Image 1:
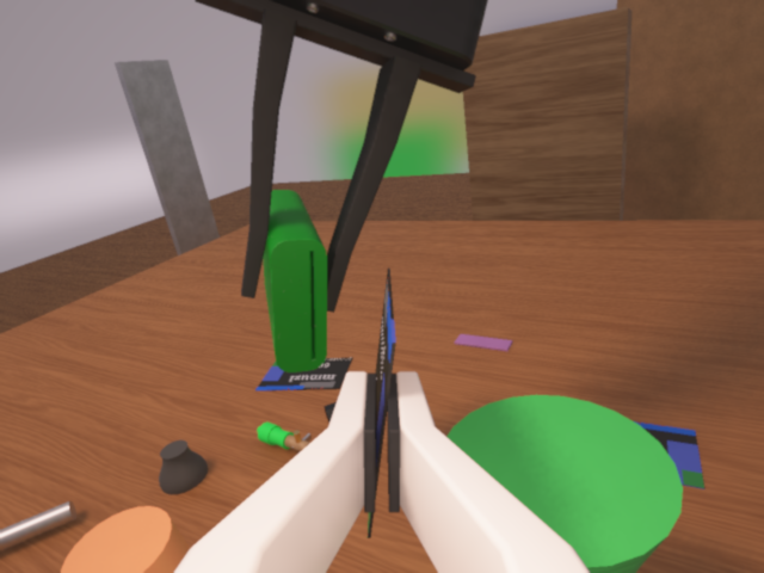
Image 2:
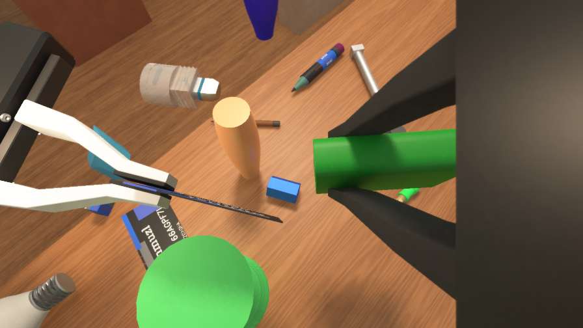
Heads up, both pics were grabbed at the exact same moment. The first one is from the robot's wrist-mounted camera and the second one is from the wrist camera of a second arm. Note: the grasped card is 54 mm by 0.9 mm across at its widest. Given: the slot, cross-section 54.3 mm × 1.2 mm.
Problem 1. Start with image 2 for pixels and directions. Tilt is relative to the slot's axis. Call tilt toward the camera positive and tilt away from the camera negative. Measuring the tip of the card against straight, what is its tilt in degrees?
-10°

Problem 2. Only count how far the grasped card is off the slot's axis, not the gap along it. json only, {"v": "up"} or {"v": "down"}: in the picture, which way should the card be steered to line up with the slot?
{"v": "up"}

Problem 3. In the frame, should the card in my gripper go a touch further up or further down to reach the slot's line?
up

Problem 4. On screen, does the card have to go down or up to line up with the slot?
Up

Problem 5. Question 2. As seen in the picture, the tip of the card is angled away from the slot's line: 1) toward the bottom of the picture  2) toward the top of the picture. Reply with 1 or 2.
1

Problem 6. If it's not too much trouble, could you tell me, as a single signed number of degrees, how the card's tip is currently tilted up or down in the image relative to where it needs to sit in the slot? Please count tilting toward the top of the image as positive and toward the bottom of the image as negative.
-17°

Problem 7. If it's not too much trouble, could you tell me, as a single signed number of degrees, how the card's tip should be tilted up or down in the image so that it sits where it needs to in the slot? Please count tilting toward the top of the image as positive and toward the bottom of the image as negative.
+17°

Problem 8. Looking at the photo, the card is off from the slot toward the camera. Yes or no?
Yes

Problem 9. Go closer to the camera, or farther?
Farther.
